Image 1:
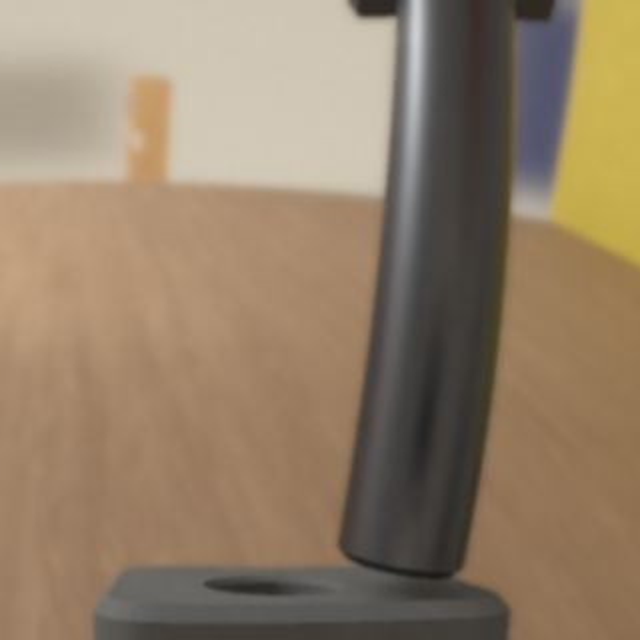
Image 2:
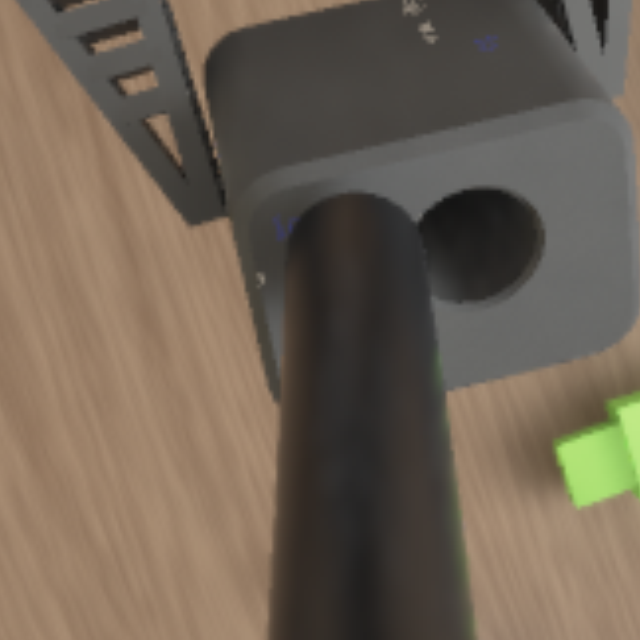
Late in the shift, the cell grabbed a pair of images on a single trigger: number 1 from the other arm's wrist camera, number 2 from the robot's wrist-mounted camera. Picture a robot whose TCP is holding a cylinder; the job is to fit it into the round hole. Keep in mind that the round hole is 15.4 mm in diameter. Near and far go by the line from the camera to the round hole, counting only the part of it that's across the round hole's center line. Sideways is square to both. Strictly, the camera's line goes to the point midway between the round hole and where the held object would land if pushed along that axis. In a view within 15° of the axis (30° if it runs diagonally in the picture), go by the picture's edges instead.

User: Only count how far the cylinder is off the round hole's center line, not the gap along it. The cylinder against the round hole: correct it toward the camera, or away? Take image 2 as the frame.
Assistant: away
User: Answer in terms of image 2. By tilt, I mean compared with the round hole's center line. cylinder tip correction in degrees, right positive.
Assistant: -6
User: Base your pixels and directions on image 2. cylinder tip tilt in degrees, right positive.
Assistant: 6
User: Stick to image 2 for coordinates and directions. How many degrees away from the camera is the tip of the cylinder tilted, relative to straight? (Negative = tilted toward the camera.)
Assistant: 8°
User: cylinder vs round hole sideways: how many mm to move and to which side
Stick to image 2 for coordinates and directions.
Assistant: 12.3 mm, right
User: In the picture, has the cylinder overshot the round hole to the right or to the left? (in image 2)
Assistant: It has overshot to the left.
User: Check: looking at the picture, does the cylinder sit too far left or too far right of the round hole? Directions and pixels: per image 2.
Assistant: Too far left
